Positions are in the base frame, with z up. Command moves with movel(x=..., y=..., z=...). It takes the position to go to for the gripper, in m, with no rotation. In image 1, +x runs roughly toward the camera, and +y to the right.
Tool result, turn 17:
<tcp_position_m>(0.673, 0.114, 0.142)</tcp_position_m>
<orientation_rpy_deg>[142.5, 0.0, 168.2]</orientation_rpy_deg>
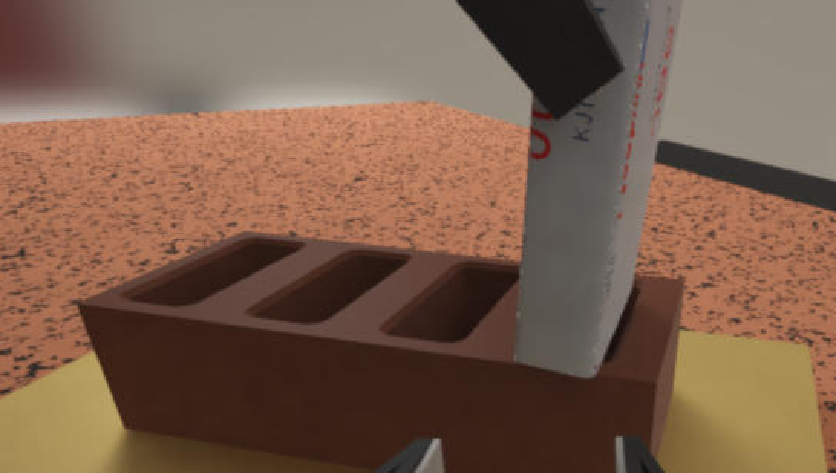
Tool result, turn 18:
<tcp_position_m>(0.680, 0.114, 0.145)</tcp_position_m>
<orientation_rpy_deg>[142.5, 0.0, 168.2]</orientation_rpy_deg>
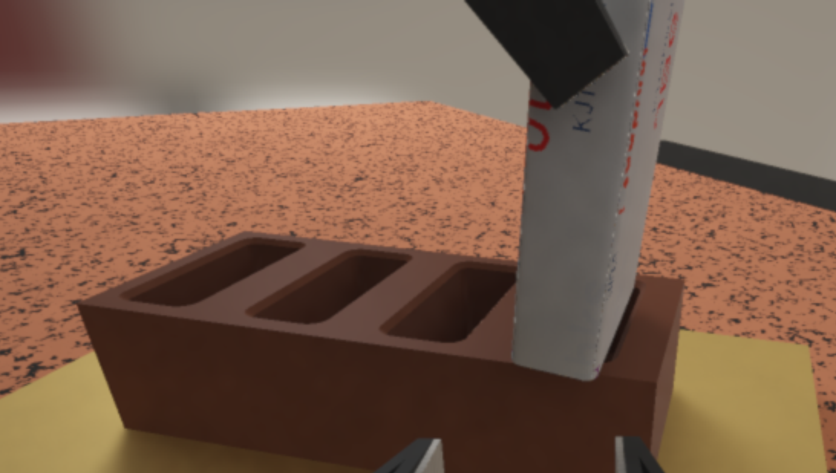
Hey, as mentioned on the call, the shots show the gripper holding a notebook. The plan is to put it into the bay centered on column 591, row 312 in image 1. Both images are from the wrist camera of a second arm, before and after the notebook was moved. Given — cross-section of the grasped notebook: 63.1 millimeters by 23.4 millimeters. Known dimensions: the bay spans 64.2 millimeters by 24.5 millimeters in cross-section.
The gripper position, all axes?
(0.680, 0.114, 0.145)

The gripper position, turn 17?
(0.673, 0.114, 0.142)
